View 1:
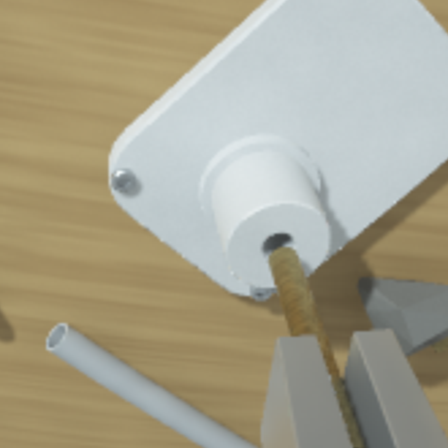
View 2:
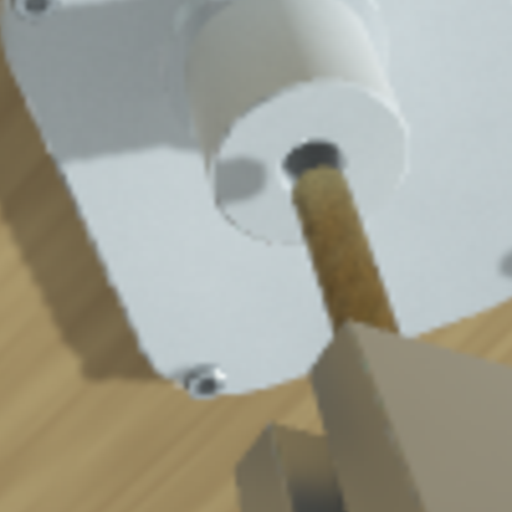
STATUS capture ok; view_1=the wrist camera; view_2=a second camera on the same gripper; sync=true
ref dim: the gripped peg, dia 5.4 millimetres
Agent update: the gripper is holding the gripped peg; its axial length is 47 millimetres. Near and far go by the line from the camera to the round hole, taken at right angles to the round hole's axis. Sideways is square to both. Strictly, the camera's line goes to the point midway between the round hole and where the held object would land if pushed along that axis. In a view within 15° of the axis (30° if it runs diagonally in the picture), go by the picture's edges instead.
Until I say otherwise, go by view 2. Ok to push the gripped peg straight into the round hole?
Yes. It's lined up and straight, so guide it straight in.
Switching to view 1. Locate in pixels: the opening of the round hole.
(279, 247)
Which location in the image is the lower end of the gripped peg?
(283, 259)
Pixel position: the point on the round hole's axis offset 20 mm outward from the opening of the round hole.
(303, 320)
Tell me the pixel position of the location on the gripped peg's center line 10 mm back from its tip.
(295, 295)
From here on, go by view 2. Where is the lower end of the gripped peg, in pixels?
(319, 190)
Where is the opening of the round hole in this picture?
(311, 167)
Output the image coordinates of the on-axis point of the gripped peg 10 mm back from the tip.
(342, 258)
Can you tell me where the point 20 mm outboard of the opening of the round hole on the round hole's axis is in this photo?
(357, 305)
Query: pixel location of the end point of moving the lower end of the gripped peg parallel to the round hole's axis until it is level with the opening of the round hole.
(312, 167)
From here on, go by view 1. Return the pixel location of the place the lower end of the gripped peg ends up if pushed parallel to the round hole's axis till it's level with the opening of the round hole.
(279, 247)
